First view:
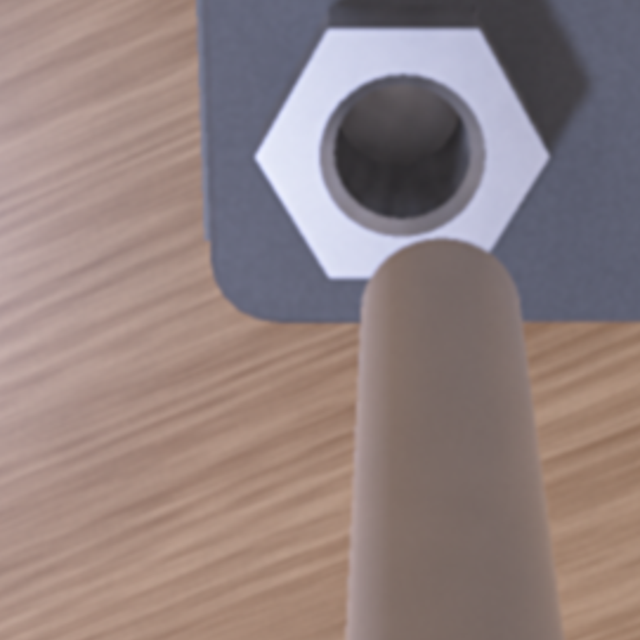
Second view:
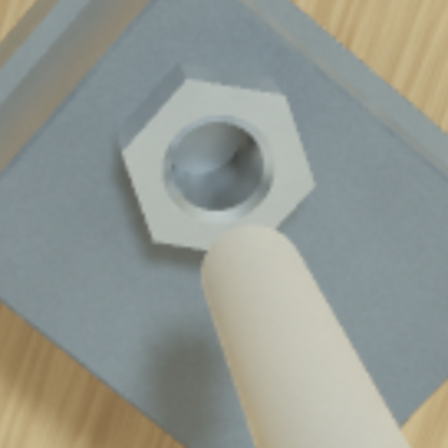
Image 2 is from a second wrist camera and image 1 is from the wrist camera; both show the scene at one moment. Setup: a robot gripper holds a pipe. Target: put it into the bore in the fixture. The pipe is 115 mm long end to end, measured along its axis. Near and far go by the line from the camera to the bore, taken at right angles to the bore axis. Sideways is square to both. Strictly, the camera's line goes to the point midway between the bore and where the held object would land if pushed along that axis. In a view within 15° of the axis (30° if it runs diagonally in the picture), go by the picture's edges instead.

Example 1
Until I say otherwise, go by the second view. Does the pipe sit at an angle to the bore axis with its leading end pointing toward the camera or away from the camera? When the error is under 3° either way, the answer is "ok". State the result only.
Away

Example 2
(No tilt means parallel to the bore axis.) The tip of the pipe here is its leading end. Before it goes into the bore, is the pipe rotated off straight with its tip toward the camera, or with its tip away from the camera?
It's rotated with its tip away from the camera.

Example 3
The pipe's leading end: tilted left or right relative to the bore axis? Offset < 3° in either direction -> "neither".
neither

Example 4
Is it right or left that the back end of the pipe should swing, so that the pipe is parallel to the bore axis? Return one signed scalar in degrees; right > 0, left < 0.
0

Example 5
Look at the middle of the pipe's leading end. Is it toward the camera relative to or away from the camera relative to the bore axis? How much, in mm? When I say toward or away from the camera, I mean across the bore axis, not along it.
0 mm

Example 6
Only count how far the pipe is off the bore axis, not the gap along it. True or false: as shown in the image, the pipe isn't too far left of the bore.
False

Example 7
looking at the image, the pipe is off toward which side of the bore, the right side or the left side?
the left side
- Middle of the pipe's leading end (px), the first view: (440, 311)
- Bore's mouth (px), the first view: (402, 156)
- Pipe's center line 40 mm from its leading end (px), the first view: (452, 582)
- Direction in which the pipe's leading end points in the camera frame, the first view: [0.02, -0.46, 0.89]
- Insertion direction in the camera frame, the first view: [0.00, -0.40, 0.91]
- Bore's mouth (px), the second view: (218, 169)
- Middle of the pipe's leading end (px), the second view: (252, 274)
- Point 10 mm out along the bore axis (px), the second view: (228, 189)
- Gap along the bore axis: 42 mm
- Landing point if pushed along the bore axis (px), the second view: (205, 176)
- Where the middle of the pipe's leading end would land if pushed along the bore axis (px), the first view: (423, 164)

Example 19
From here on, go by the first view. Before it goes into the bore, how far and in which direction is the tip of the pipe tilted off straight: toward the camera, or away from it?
4° toward the camera
